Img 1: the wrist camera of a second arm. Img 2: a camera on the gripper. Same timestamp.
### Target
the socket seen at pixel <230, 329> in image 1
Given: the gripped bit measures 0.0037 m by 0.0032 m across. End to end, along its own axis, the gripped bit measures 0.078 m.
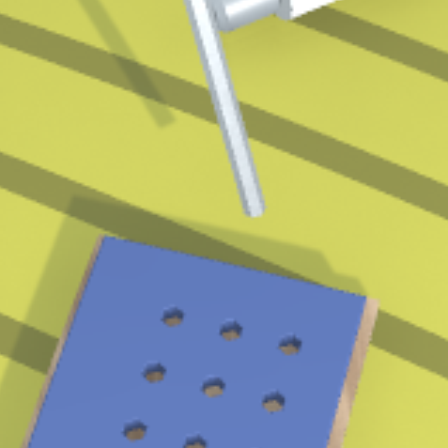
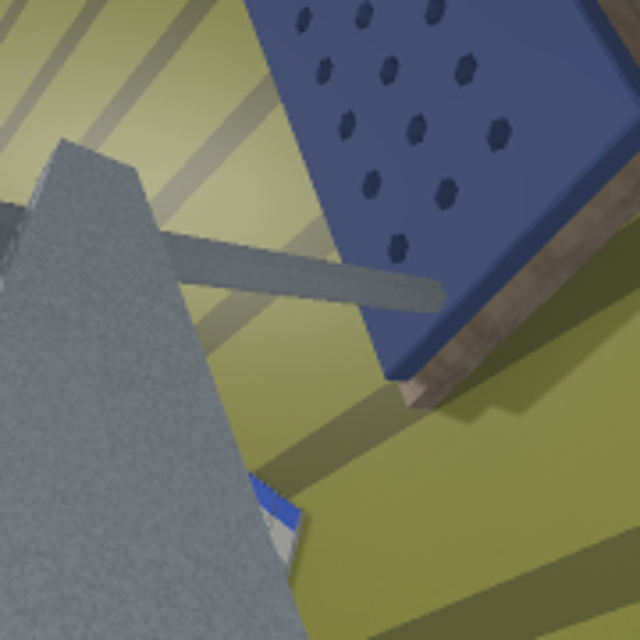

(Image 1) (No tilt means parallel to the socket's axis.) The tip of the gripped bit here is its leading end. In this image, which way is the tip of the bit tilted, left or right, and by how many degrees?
Right, 13 degrees
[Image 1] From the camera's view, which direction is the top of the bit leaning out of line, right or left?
Left
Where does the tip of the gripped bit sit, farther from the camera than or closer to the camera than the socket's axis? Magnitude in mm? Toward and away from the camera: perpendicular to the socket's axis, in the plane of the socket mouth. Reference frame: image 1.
farther, 16.7 mm
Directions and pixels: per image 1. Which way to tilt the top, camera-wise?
Toward the camera.
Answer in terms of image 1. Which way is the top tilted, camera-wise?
Away from the camera.
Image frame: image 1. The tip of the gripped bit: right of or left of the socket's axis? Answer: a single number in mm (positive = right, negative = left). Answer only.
4.2
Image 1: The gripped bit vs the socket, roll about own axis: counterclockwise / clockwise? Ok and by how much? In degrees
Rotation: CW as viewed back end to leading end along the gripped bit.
Can't tell exactly from this view: probably between 15 degrees clockwise and 19 degrees counterclockwise. A closer look or another angle would help.
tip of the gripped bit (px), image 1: (255, 212)
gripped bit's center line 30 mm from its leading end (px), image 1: (212, 55)
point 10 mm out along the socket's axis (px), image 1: (230, 301)
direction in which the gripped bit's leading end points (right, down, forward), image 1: [0.21, 0.63, 0.74]
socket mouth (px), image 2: (445, 194)
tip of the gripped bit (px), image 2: (431, 297)
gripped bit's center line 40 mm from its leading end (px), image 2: (218, 264)
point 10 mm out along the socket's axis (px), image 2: (378, 179)
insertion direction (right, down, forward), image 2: [0.84, 0.13, 0.53]
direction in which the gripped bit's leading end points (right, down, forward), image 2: [0.53, 0.07, 0.84]
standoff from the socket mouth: 10.0 mm
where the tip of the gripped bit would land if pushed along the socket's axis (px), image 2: (502, 308)
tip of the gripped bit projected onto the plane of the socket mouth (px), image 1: (255, 242)
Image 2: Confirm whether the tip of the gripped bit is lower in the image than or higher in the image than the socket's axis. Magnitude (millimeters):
lower, 11.4 mm
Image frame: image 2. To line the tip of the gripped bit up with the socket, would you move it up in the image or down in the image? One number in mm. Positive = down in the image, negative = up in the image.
-11.4
